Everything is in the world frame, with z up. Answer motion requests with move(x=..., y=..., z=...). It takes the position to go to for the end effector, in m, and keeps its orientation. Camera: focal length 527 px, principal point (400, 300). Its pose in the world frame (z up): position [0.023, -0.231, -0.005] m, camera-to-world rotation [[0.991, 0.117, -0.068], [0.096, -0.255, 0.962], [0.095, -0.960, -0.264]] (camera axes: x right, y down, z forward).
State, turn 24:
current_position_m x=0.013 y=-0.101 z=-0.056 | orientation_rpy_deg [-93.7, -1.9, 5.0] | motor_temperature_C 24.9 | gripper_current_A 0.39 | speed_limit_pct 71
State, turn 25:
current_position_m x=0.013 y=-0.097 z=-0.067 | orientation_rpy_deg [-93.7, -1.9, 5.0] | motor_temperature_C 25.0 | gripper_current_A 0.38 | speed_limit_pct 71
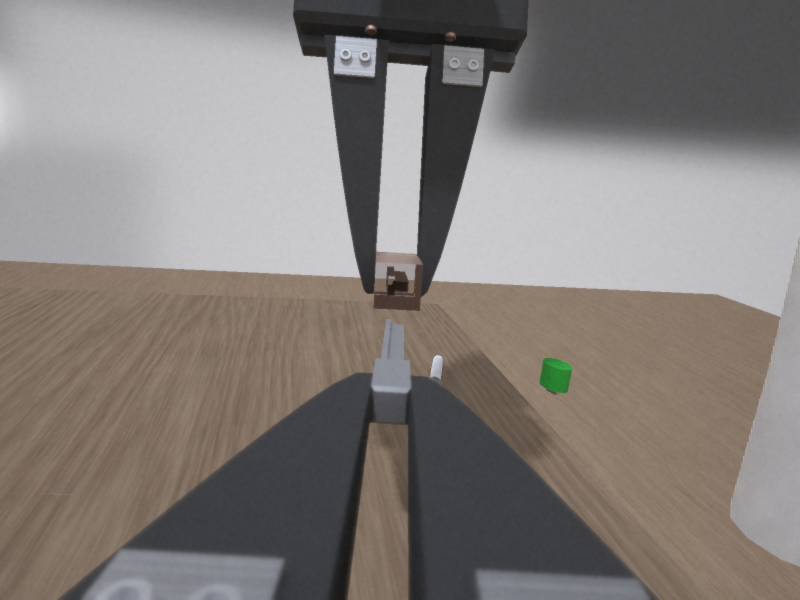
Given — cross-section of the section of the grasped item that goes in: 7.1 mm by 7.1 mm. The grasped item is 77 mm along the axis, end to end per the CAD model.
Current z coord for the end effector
-0.067
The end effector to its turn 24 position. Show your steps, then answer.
Now at x=0.013 y=-0.097 z=-0.067
Move by x=0.000 y=-0.004 z=0.011
x: 0.013 + 0.000 = 0.013
y: -0.097 - 0.004 = -0.101
z: -0.067 + 0.011 = -0.056
=> move(x=0.013, y=-0.101, z=-0.056)
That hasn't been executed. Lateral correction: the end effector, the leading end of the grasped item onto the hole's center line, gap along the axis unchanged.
move(x=0.013, y=-0.096, z=-0.051)
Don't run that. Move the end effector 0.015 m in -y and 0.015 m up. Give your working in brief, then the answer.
Now at x=0.013 y=-0.097 z=-0.067
Move by x=0.000 y=-0.015 z=0.015
x: 0.013 + 0.000 = 0.013
y: -0.097 - 0.015 = -0.112
z: -0.067 + 0.015 = -0.052
=> move(x=0.013, y=-0.112, z=-0.052)
